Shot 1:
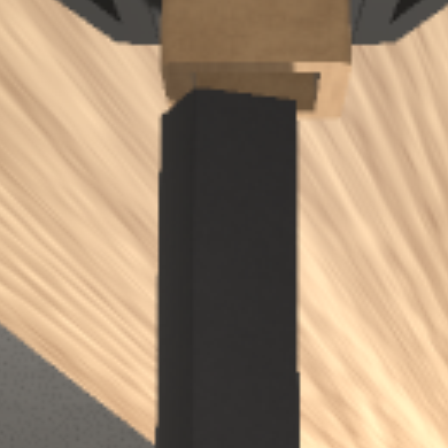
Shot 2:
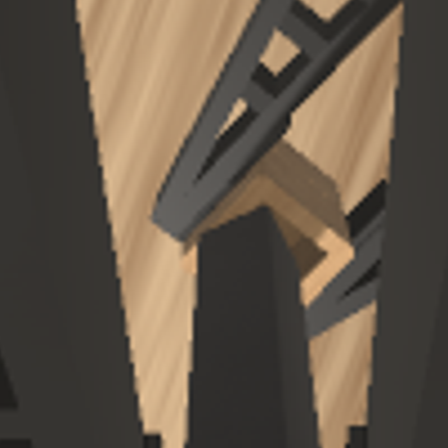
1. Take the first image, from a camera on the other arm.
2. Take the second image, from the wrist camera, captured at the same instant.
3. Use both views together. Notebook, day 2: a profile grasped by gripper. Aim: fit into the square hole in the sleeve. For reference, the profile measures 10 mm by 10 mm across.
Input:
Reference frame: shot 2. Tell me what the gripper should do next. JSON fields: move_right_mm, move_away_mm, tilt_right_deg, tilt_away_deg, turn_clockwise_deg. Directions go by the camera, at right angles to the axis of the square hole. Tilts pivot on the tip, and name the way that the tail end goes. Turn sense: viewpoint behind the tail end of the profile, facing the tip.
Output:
{"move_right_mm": 2.3, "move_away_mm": 1.3, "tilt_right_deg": 0, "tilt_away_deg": 0, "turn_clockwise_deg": -23}
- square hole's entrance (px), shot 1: (255, 92)
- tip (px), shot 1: (227, 109)
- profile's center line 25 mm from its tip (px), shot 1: (226, 381)
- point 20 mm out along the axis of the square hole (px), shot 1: (255, 309)
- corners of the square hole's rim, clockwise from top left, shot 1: (190, 72), (320, 72), (314, 111), (196, 111)
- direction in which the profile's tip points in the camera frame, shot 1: [0.00, -0.98, 0.20]
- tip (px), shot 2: (248, 252)
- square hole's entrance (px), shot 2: (267, 257)
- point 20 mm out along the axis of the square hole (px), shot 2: (270, 304)
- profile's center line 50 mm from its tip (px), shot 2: (253, 388)
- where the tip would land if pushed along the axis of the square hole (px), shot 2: (248, 249)
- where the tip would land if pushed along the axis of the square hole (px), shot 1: (227, 95)
